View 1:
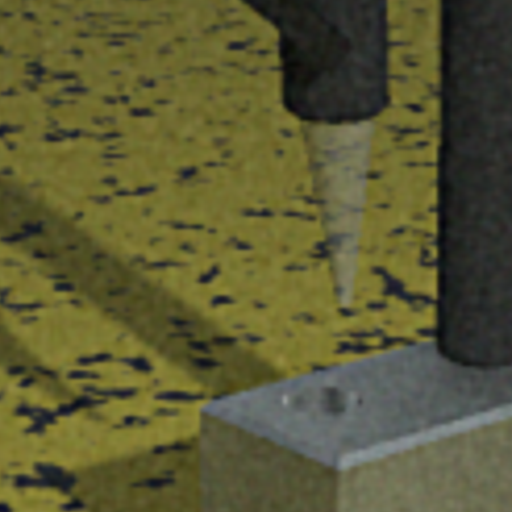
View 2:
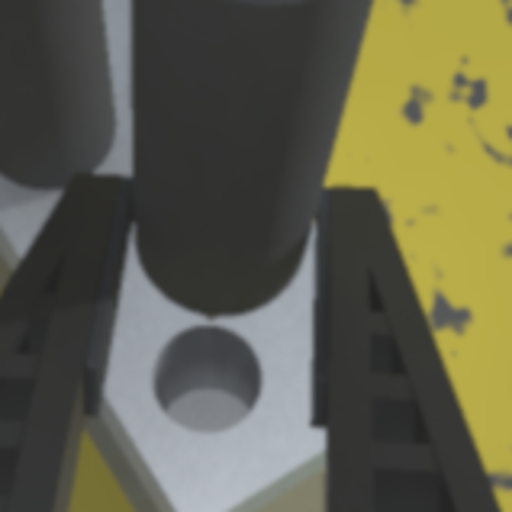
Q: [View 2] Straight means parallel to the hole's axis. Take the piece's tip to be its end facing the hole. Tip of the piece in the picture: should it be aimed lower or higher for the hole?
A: lower

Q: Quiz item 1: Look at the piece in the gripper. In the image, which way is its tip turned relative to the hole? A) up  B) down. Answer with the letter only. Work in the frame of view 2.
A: A

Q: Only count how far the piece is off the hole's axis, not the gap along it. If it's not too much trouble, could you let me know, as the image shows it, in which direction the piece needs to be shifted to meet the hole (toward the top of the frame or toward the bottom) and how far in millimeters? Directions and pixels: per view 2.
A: Toward the bottom of the frame, 3.1 mm

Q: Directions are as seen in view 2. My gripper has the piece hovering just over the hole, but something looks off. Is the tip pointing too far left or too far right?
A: Too far left.

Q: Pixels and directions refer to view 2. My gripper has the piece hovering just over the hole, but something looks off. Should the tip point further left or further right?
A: Further right.

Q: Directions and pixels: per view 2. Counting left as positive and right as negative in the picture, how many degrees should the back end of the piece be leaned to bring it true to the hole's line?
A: 2°
